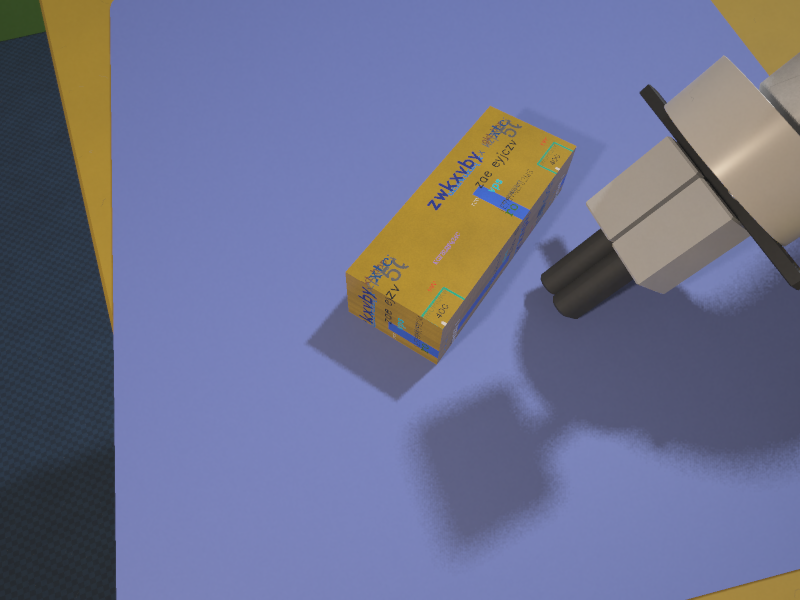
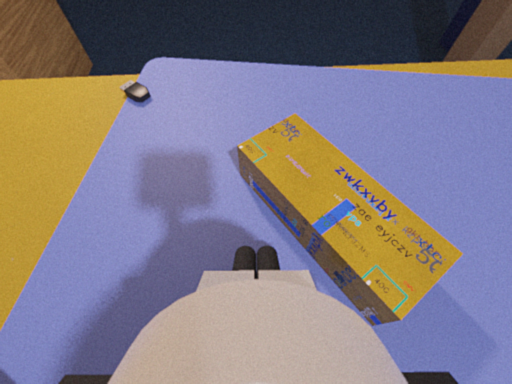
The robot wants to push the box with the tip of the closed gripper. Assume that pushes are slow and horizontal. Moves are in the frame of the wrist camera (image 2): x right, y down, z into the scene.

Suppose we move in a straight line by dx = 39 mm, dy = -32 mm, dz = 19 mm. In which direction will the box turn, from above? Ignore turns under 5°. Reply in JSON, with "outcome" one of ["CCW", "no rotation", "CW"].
{"outcome": "CW"}

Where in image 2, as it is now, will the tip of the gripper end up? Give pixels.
(311, 207)
